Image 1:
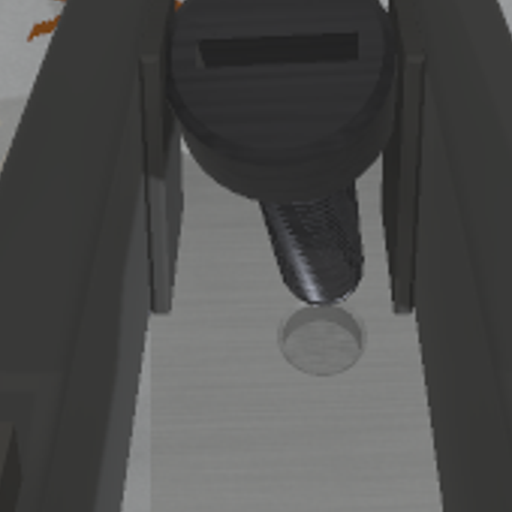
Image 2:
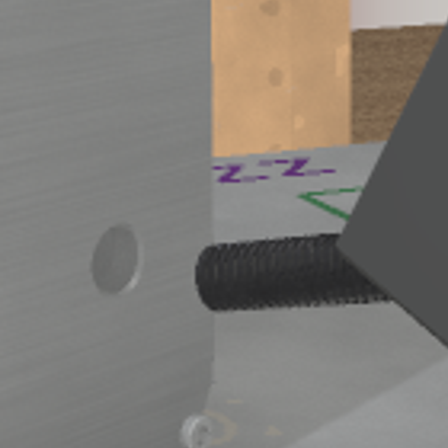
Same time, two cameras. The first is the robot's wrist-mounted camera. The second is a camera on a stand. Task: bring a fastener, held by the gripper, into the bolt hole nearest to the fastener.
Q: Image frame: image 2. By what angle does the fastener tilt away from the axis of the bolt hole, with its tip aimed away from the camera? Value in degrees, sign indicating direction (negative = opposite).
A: -1

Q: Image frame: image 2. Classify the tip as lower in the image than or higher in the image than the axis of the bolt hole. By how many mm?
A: Higher, 1 mm

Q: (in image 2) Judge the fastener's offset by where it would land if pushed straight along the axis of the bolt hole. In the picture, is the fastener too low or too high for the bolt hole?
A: It's too high in the picture.
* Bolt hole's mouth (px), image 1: [322, 335]
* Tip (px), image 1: [322, 267]
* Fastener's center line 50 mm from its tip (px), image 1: [285, 91]
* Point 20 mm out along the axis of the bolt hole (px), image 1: [326, 256]
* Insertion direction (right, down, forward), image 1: [0.00, 0.59, 0.81]
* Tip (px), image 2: [214, 278]
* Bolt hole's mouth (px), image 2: [118, 260]
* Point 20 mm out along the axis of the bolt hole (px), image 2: [219, 284]
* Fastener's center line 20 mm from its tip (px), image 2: [330, 269]
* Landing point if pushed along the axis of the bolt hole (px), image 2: [120, 256]
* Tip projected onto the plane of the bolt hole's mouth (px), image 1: [319, 339]
